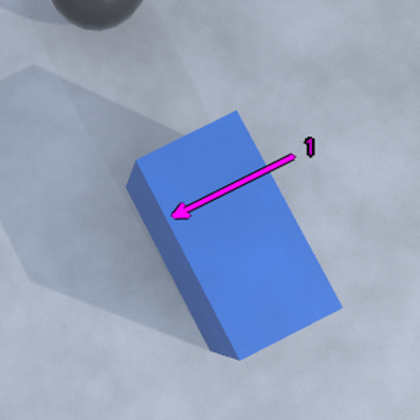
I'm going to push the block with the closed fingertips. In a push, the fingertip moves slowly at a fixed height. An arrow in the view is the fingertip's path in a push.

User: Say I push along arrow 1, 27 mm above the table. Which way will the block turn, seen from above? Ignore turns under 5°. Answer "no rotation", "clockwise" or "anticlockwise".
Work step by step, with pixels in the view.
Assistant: The push goes from (292, 156) to (174, 215).
In the view, it goes mostly left.
The center of mass is at (222, 240).
The push's line passes above the center of mass.
Pushing left, above the center of mass, turns it counterclockwise.
Answer: anticlockwise
